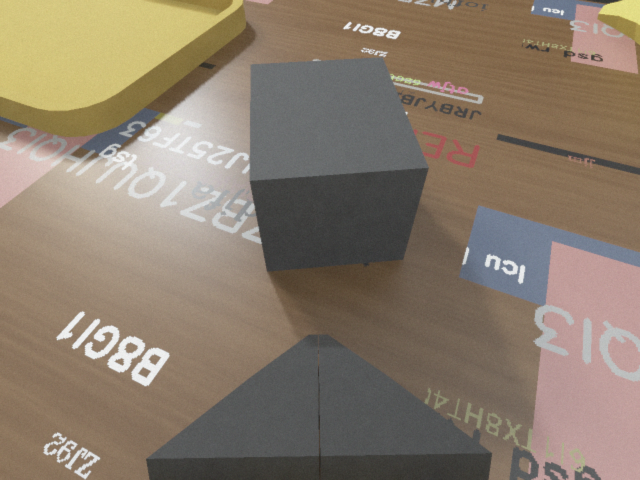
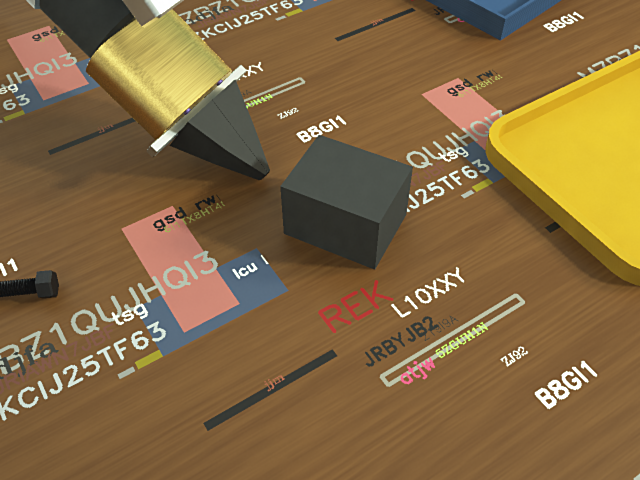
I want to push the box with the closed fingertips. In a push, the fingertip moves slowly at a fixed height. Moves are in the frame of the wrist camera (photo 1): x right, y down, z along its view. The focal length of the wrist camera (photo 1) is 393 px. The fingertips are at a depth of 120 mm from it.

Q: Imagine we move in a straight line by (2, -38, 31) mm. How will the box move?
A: It slides along with almost no turn.

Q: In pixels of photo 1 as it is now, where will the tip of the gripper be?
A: (324, 225)

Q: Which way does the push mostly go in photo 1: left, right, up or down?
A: up

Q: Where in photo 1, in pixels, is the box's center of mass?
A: (326, 161)

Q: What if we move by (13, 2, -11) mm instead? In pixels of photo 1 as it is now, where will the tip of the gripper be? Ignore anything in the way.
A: (363, 364)
